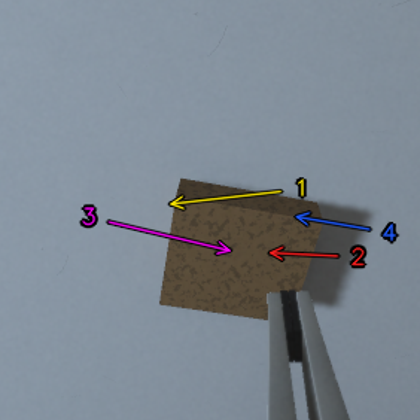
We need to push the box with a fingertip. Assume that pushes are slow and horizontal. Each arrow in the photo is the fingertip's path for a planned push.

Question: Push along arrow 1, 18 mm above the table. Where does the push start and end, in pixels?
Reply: From (281, 191) to (171, 203)

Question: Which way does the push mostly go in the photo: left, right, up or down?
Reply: left

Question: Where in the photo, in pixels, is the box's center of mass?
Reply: (237, 253)

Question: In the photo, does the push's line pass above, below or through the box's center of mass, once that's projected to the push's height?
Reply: Above it

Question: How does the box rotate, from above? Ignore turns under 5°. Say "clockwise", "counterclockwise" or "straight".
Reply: counterclockwise
